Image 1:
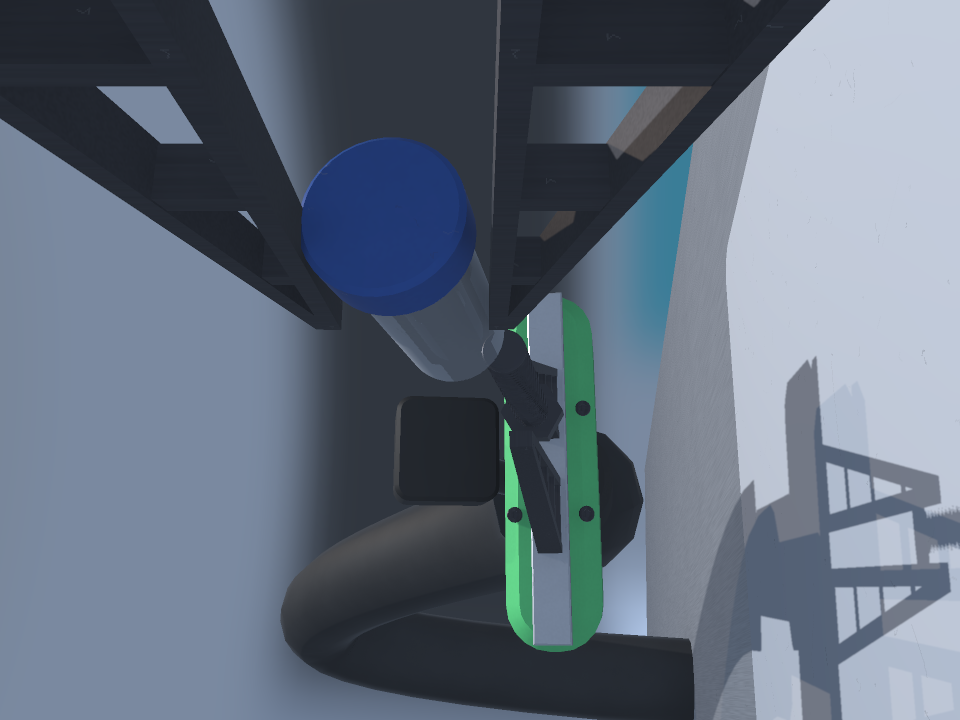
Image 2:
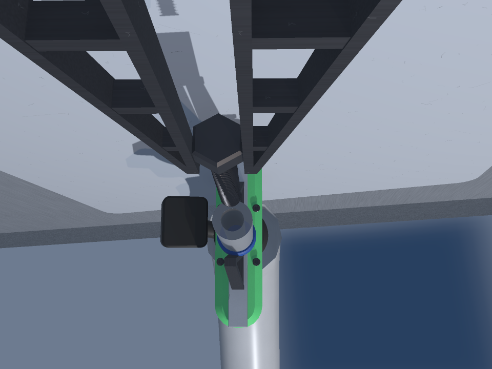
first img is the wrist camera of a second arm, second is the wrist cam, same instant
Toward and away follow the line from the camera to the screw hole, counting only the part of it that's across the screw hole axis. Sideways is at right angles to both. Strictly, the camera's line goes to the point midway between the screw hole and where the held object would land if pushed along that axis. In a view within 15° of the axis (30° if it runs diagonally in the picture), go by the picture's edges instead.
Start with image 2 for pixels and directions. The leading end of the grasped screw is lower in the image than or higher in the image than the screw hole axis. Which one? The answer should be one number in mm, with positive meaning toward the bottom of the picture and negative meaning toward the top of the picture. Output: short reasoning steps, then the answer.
Tip at (230, 197), screw hole at (232, 219)
Gap along the axis ≈ 10.3 mm
Pushed straight in, it lands at (232, 203)
Its miss has a component of 16.1 px toward the top of the picture
Scale that way ≈ 2.46 px/mm
Offset = 16.1 / 2.46 = 6.5 mm
Answer: -6.5
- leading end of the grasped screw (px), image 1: (503, 350)
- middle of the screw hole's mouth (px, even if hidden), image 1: (454, 333)
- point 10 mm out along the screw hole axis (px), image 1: (465, 350)
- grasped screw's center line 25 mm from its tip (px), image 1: (519, 385)
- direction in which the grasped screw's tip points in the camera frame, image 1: [-0.16, -0.27, -0.95]
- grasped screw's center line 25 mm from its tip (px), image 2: (226, 176)
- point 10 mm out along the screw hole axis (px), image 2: (230, 214)
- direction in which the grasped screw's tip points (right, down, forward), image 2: [0.02, 0.29, 0.96]
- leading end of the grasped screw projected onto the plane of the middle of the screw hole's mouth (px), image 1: (495, 331)
